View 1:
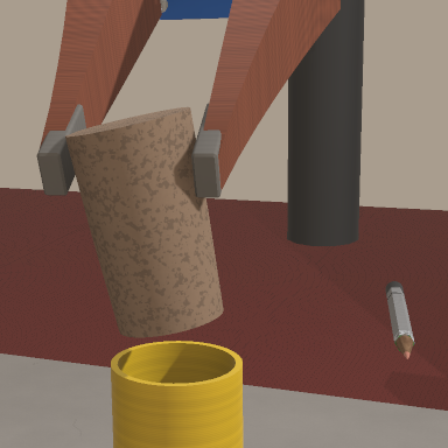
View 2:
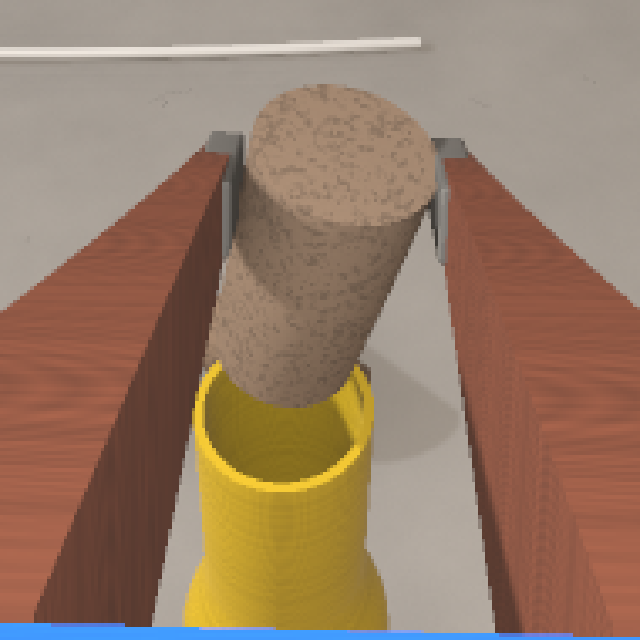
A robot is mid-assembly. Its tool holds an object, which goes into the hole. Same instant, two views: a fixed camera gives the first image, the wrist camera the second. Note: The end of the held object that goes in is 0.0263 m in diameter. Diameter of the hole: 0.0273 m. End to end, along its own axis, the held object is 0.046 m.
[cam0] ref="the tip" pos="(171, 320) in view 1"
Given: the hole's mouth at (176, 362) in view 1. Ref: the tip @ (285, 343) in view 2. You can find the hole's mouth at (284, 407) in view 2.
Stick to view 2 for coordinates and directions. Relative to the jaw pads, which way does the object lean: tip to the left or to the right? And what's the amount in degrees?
Left, 11°
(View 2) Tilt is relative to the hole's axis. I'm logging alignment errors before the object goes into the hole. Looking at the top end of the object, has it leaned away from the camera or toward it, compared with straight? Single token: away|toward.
toward
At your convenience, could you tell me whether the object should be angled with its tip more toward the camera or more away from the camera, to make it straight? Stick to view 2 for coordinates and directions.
Toward
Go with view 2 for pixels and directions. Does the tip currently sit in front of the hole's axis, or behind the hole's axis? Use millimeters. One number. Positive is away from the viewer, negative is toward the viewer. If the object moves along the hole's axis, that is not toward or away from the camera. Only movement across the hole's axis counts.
4.2
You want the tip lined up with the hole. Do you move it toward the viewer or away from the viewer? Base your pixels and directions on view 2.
Toward
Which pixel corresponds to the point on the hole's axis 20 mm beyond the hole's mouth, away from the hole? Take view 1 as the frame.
(174, 279)
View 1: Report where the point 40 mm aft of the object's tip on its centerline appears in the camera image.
(132, 146)
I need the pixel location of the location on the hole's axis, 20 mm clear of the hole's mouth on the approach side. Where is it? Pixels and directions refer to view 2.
(283, 331)
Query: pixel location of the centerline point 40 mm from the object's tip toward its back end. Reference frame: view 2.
(337, 177)
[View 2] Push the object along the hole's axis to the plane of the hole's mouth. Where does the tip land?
(286, 386)
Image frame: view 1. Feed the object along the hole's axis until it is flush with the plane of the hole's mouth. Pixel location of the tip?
(172, 368)
